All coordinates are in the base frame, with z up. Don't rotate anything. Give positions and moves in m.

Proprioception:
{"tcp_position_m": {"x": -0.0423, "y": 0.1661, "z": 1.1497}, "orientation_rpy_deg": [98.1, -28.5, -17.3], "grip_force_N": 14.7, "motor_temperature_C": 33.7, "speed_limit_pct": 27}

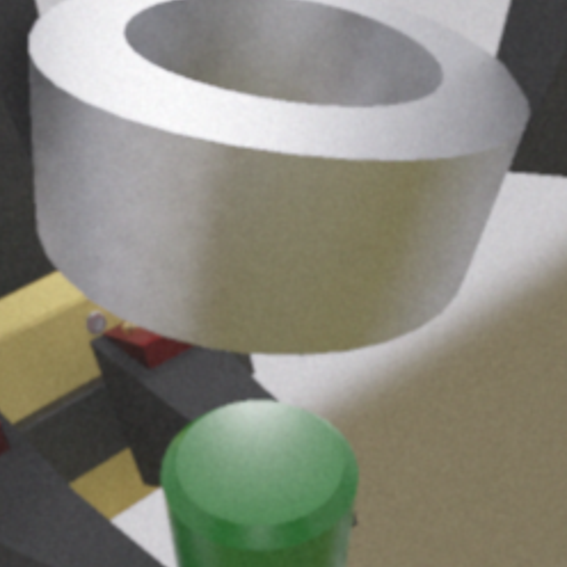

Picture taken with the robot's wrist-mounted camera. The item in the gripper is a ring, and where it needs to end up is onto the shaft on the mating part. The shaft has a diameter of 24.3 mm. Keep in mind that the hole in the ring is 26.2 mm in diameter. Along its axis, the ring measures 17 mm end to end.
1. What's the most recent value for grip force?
14.7 N
